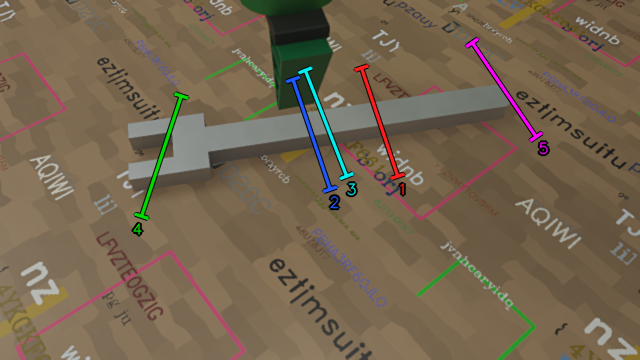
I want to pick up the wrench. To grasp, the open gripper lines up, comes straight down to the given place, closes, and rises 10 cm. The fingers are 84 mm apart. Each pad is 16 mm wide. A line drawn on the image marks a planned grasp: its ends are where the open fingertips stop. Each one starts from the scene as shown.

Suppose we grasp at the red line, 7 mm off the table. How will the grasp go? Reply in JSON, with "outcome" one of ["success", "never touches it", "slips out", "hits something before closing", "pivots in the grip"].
{"outcome": "success"}

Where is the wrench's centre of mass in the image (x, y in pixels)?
[308, 130]

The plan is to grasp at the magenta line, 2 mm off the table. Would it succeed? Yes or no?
No

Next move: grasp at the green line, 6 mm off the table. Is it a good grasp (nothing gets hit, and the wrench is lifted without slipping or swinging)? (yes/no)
no
